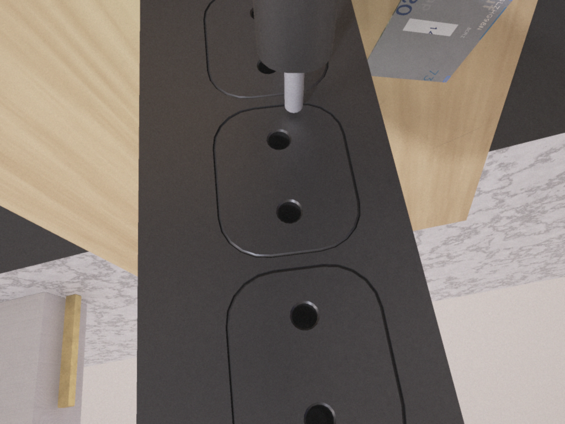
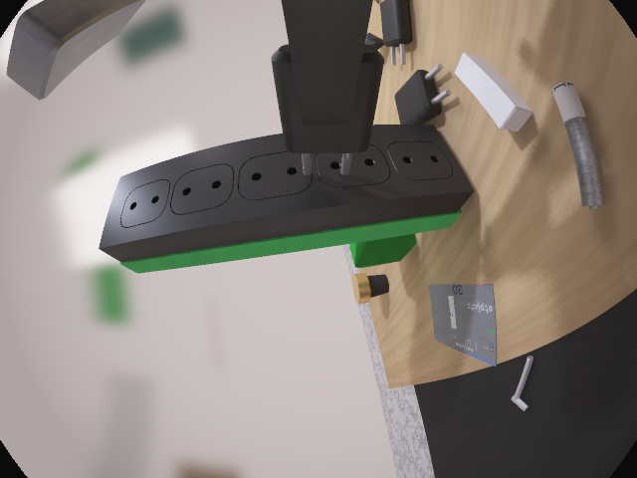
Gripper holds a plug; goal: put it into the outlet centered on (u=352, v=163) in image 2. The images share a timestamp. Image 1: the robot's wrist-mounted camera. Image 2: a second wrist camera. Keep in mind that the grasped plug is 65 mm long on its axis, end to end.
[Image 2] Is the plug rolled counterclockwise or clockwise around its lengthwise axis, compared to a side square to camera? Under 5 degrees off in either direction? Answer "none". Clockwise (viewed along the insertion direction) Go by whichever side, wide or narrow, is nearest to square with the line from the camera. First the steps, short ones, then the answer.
Across its tip, its midline runs from (303, 173) to (349, 172)
Square to the camera, that would run from (303, 172) to (349, 173)
So it's rolled about 2° counterclockwise
Answer: none

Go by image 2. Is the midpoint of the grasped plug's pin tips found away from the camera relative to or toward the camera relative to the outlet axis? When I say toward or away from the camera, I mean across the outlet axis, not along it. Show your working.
Image 2: tip at (326, 172), outlet at (352, 163)
Image 1: tip at (294, 76), outlet at (264, 38)
Let g be the gap along the axis, d the offset away from image 2's camera, and s the offset to the right in image 2
s ≈ -13.3 mm
In image 2 it looks -6.6 mm out along the axis: 0.7 g + 0.72 d + 0.05 s = -6.6
In image 1 it looks 6.8 mm across the axis (right is positive): -0.98 d + 0.21 s = 6.8
Solving: g = 1.6 mm, d = -9.8 mm
Answer: Toward

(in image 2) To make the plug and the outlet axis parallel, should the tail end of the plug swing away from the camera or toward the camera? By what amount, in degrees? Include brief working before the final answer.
If it were straight, the plug would be seen about 41° from end-on
It's seen about 41° from end-on
Its tail end leans 41 - 41 = 0°
Answer: 0 degrees

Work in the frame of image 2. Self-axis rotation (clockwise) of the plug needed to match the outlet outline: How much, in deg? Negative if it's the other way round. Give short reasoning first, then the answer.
Across its tip, its midline runs from (303, 173) to (349, 172)
Matched to the outlet, that would run from (303, 175) to (348, 170)
So it's rolled about 8° clockwise
Answer: -8
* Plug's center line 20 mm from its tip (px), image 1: (295, 10)
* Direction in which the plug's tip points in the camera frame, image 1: [0.01, 0.43, 0.90]
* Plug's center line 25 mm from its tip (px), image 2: (327, 135)
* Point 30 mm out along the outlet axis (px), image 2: (358, 118)
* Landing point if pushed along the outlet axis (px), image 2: (326, 174)
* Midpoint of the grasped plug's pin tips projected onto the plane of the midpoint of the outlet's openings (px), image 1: (294, 80)

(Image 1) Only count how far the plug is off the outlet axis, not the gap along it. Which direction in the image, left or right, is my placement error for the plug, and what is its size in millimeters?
Right, 7.4 mm

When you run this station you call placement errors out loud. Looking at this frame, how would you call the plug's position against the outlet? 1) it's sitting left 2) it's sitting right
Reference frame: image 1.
2
